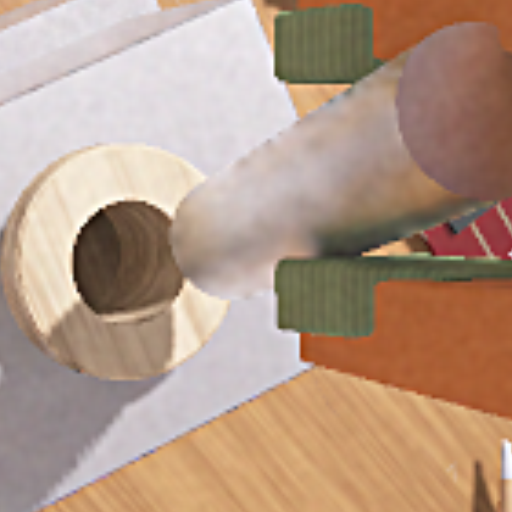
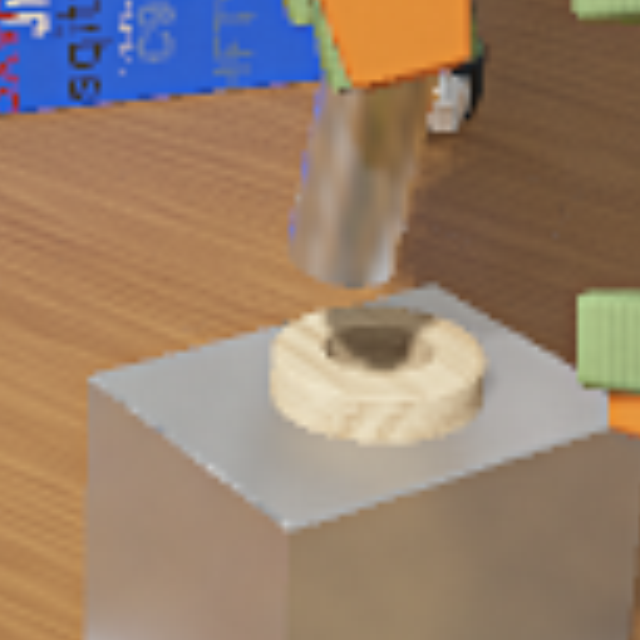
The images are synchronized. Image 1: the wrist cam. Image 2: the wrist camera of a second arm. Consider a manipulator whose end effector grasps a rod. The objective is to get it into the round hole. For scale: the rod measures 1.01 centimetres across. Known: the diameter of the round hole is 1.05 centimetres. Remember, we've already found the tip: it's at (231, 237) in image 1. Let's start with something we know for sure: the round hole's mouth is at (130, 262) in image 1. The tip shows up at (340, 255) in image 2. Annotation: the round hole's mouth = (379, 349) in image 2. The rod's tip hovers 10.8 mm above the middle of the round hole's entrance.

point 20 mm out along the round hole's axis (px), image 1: (220, 274)
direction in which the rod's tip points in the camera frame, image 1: [-0.22, 0.19, 0.96]
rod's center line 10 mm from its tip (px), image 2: (361, 162)
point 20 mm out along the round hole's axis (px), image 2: (390, 150)
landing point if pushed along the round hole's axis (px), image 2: (334, 362)
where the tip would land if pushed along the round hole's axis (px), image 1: (182, 233)
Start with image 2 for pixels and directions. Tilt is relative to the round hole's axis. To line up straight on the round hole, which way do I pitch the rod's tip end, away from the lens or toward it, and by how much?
Toward the lens, 8°
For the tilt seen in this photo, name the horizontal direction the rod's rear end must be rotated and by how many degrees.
Left, 8°
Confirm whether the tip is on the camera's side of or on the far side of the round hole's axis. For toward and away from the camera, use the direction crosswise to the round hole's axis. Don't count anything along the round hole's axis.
camera's side
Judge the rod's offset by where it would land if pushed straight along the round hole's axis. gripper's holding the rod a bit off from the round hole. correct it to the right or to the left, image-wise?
to the right
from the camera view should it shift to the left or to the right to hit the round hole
to the right
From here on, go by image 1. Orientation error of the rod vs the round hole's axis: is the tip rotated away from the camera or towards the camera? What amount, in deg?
7 degrees away
